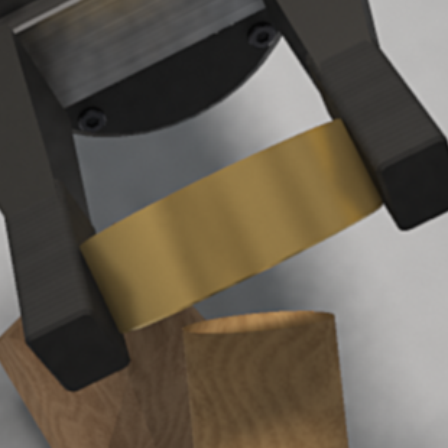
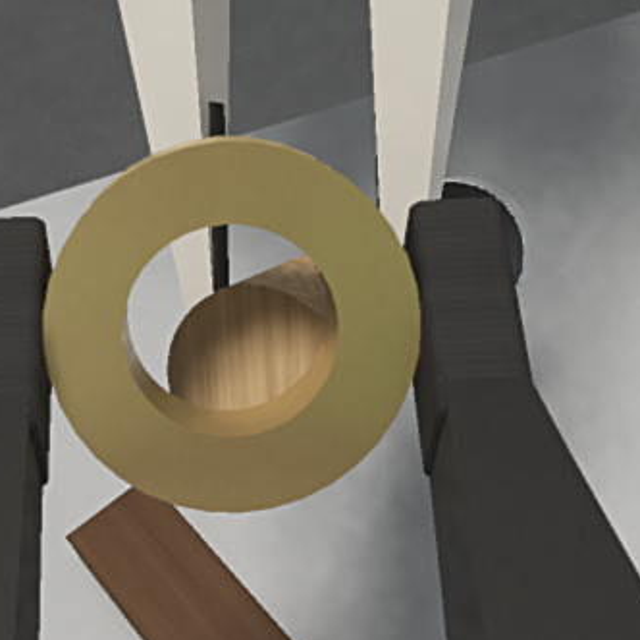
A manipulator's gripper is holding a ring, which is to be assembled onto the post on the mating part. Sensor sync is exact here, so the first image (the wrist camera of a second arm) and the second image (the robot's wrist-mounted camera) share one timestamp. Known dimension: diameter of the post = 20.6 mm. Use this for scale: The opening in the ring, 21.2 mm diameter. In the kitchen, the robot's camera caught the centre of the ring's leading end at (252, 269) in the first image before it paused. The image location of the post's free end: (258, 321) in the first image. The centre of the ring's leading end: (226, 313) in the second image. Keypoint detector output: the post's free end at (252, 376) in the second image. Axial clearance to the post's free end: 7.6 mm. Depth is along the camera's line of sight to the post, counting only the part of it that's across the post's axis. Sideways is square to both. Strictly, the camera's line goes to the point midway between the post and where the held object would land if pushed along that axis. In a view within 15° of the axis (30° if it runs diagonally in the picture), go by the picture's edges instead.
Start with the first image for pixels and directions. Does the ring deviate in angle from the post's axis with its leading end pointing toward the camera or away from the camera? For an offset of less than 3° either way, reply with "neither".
neither
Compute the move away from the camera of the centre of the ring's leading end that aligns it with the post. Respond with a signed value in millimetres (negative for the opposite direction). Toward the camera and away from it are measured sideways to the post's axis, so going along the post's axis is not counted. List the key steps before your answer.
The first image: leading end at (252, 269), post at (258, 321)
The second image: leading end at (226, 313), post at (252, 376)
Let g be the gap along the axis, d the offset away from the first image's camera, and s the offset to the right in the first image
s ≈ -0.1 mm
In the first image it looks 6.6 mm out along the axis: 0.99 g + 0.11 d = 6.6
In the second image it looks -7.1 mm across the axis (down is positive): 0.86 d - 0.5 s = -7.1
Solving: g = 7.6 mm, d = -8.3 mm
So: +8.3
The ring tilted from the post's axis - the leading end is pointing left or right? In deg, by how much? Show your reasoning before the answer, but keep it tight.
Leading end at (252, 269)
10 mm back along its center line: (217, 198)
If it were straight, that would be at (244, 190)
The difference has a component of 27.4 px left
At about 7.82 px/mm, that's 27.4 / 7.82 = 3.5 mm
Its back end leans asin(3.5 / 10) = 20° that way, so its leading end points right
So: right, 20°
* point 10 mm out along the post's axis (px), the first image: (250, 247)
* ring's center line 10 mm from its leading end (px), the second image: (229, 329)
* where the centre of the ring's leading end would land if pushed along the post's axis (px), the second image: (249, 302)
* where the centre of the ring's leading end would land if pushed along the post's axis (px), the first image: (258, 329)
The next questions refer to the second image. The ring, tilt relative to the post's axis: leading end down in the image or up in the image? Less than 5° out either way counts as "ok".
up
